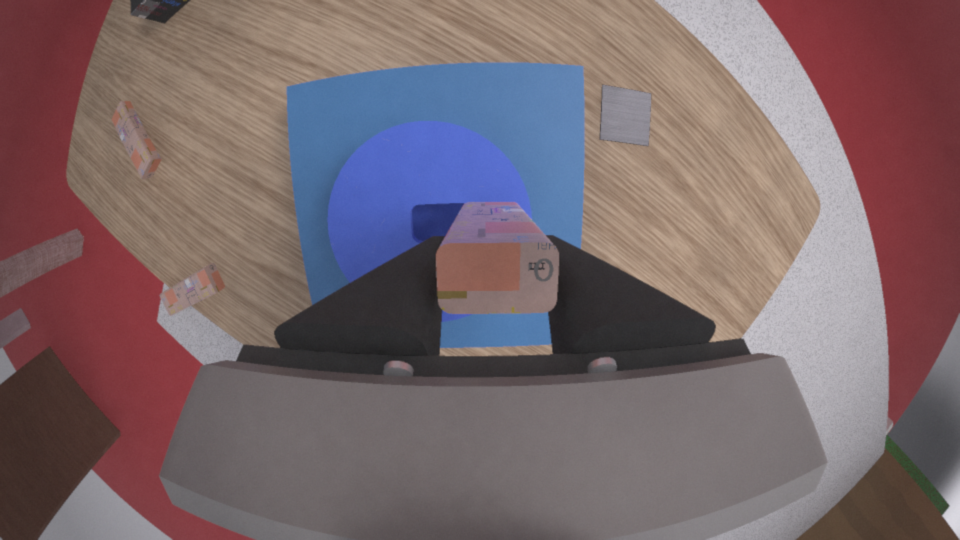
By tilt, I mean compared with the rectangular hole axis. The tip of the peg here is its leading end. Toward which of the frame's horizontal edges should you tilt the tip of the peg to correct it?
Toward the top edge
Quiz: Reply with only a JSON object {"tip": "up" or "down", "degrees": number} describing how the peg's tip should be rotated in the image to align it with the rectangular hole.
{"tip": "up", "degrees": 3}
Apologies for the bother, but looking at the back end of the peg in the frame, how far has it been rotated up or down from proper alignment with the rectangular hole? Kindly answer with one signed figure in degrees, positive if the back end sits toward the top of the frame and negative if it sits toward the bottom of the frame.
+3°
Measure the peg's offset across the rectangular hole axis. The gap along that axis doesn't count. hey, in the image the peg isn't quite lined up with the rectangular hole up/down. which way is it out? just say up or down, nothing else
up
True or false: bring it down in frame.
True
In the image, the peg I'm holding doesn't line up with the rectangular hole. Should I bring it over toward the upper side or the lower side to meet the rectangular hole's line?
lower
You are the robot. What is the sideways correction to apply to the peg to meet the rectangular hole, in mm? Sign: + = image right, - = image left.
-20.4 mm
